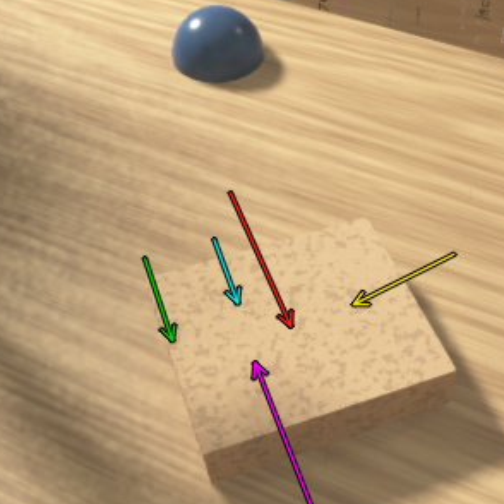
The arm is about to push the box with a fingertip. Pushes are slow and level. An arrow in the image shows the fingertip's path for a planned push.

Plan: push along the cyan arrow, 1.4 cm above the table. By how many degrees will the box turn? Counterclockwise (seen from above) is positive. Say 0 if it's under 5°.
11
